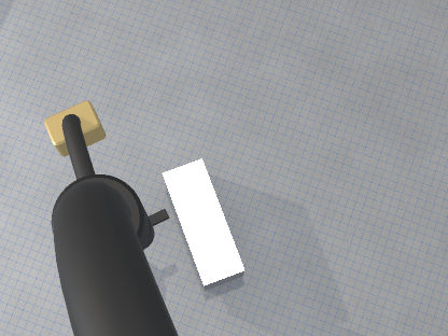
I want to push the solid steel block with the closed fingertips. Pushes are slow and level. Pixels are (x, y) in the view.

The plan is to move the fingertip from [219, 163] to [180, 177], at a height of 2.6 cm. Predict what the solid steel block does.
It slides, and turns counterclockwise by about 25° (seen from above).

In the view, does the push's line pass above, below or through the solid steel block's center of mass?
Above it

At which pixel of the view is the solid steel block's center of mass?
[203, 226]

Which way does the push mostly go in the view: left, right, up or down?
left
